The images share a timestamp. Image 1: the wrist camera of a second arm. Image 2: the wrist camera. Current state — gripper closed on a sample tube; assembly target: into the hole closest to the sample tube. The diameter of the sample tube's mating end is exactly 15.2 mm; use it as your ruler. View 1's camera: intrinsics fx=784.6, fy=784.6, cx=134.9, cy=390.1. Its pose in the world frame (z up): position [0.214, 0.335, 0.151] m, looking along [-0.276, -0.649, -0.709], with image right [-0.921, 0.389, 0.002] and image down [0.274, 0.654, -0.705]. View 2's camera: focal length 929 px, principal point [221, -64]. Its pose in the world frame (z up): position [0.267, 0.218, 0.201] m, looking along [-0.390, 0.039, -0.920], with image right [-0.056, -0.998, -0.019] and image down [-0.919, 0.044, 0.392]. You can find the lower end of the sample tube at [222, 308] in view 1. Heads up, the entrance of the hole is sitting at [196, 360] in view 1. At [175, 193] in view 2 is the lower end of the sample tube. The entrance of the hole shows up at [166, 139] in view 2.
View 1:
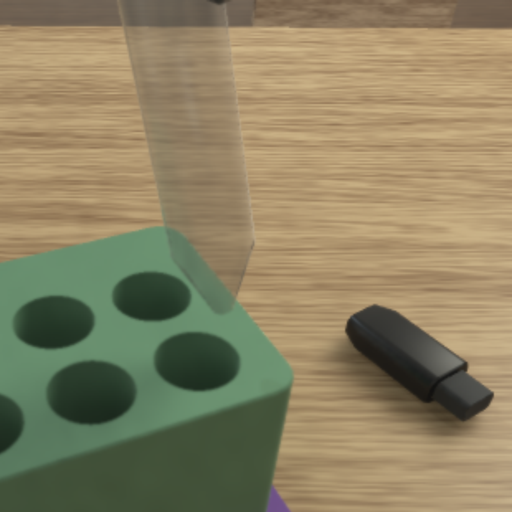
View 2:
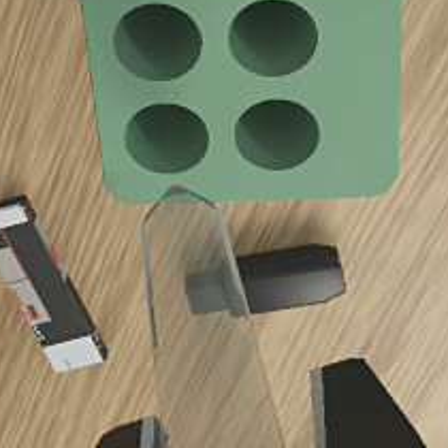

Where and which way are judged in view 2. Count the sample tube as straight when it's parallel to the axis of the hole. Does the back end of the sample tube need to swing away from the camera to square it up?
Yes
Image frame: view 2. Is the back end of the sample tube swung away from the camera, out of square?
No
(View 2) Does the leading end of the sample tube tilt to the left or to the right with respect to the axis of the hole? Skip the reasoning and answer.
Left
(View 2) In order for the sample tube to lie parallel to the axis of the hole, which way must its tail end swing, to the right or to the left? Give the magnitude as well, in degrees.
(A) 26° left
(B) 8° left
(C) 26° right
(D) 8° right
B
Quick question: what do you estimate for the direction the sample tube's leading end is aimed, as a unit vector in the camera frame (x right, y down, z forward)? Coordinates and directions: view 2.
[-0.14, -0.23, 0.96]
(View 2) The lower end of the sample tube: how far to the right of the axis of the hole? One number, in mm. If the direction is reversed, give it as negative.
+3
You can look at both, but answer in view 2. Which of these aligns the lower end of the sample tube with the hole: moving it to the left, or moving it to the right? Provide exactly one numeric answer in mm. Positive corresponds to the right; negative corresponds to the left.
-3
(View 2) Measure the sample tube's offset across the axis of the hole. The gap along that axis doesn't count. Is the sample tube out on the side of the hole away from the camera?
Yes
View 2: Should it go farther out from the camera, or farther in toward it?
Farther in toward the camera, 5 mm.
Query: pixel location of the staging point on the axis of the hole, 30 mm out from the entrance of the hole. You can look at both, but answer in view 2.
[153, 245]
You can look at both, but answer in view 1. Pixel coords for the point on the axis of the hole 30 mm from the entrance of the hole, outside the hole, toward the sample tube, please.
[207, 228]
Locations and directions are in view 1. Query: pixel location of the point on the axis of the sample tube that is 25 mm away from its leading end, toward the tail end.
[202, 186]
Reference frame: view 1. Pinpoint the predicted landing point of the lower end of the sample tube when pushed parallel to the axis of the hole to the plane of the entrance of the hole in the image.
[218, 346]
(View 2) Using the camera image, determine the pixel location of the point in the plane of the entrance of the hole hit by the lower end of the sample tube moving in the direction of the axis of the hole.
[178, 163]
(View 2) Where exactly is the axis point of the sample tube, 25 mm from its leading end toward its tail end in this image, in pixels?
[189, 269]
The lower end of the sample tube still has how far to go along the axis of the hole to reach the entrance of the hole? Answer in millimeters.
10 mm
